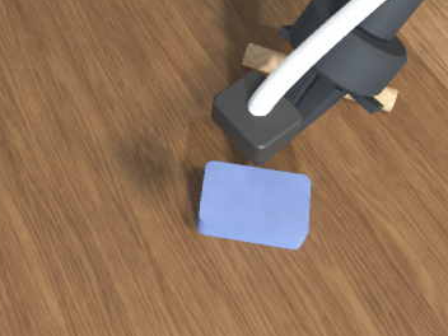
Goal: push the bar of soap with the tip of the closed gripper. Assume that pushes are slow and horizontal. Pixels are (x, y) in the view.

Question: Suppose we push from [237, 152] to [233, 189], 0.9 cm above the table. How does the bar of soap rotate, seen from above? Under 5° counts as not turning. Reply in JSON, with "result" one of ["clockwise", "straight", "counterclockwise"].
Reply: {"result": "counterclockwise"}
